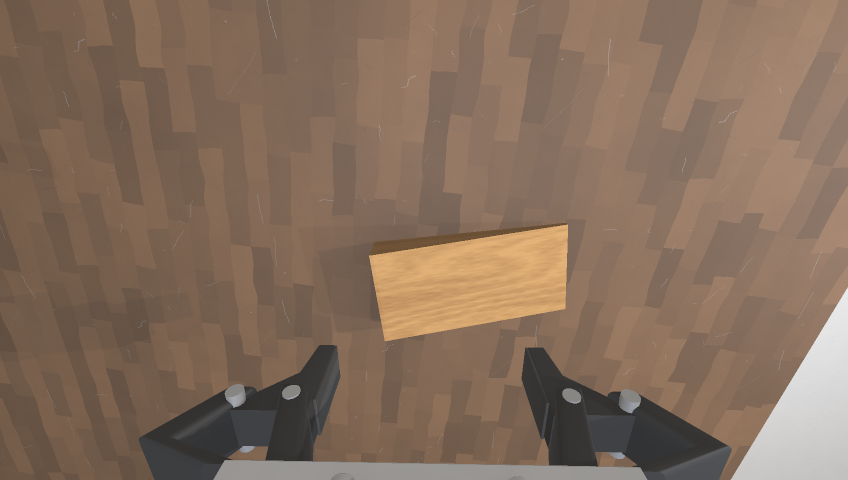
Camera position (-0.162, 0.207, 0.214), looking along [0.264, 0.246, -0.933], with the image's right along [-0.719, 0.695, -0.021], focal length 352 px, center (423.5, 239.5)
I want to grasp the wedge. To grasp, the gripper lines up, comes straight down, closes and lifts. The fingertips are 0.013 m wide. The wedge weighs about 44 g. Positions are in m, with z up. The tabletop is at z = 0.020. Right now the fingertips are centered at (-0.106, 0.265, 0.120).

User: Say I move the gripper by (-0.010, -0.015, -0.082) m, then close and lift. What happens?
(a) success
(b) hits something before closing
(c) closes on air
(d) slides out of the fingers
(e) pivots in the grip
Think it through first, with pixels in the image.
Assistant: Open fingertips: (368, 229) and (483, 230)
Their height above the table: 0.018 m
Way in: clear.
Between the pads: nothing. They close 0.006 m to the side of it.
Answer: c

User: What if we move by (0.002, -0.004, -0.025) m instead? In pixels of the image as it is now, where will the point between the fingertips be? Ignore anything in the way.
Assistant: (419, 315)

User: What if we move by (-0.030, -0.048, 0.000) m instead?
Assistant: (387, 199)

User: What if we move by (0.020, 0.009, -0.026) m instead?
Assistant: (411, 358)

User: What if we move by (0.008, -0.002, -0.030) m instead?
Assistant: (413, 319)
